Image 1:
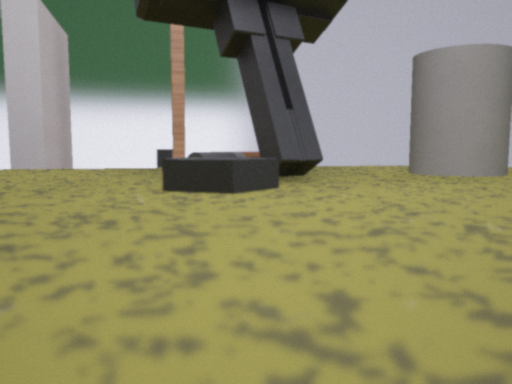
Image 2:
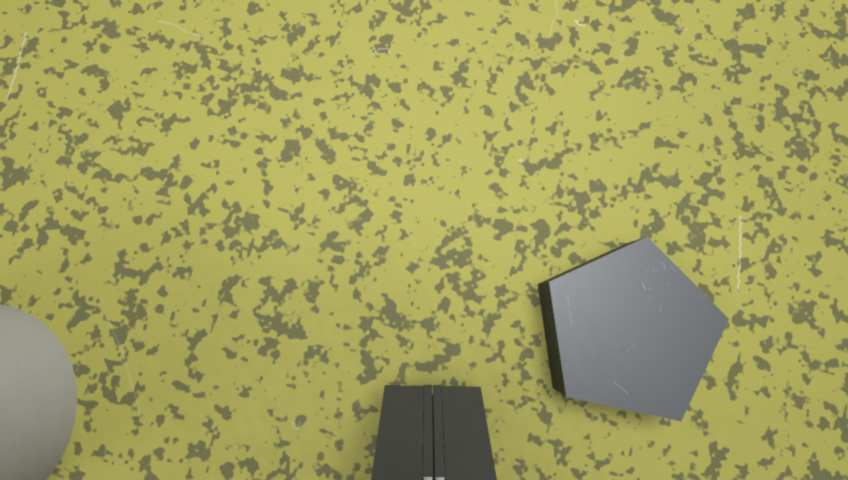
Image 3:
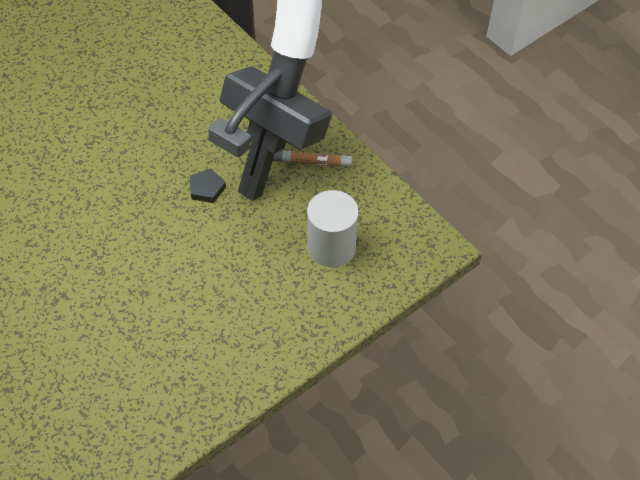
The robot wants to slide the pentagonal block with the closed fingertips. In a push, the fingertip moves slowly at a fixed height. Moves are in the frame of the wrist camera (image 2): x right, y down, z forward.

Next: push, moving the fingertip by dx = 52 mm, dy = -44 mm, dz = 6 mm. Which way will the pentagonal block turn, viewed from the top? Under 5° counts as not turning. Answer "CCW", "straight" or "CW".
CW

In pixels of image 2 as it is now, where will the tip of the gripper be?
(598, 264)

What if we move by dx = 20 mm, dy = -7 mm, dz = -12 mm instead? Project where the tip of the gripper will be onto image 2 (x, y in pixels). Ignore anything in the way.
(508, 405)

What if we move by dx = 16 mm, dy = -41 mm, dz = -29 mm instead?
(502, 285)
